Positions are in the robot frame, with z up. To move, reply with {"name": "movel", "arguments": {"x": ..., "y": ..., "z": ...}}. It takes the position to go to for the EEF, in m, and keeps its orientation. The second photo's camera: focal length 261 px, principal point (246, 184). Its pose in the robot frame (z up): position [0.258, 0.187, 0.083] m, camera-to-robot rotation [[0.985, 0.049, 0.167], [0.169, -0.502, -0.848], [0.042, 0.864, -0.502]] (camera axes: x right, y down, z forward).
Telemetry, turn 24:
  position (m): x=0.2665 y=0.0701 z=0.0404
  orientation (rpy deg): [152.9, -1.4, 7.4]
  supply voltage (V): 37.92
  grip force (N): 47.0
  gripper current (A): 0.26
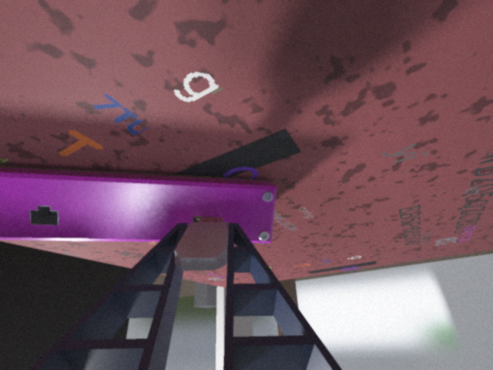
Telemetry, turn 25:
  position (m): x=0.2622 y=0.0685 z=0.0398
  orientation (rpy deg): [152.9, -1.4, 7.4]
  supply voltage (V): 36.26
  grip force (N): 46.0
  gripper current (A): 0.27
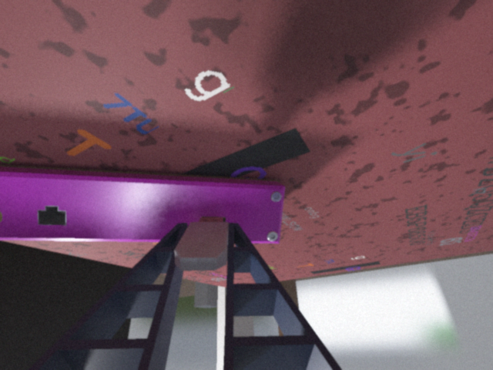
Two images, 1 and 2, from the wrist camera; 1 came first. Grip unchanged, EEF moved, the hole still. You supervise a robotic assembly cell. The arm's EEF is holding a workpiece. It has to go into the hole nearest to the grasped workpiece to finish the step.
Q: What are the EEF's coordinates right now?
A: x=0.2622 y=0.0685 z=0.0398
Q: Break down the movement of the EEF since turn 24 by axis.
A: x=-0.0043 y=-0.0016 z=-0.0006
